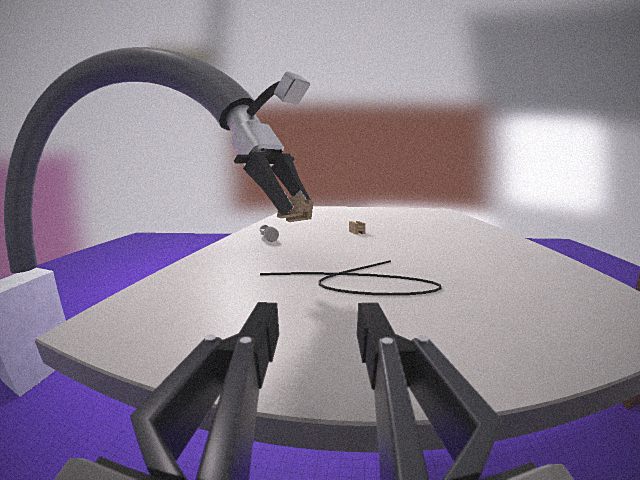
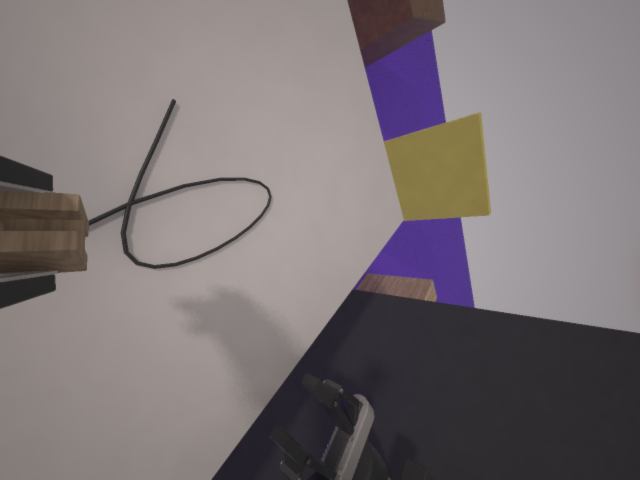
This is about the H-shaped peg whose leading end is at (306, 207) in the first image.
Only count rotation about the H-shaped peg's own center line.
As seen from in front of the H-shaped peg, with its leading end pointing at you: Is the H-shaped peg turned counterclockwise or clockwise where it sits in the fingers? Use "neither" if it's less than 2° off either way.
Clockwise
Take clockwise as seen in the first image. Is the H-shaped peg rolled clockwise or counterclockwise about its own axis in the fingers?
Clockwise
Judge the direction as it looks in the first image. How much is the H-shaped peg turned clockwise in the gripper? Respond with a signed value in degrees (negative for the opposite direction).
24
